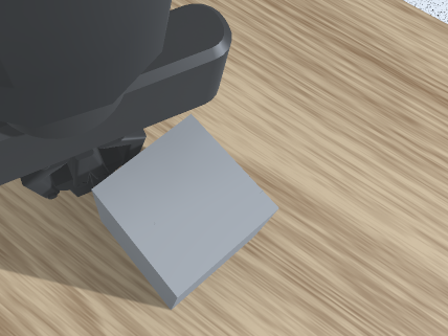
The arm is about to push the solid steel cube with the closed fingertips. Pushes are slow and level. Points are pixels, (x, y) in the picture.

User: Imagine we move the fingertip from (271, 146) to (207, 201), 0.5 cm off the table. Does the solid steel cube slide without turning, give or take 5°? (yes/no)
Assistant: yes
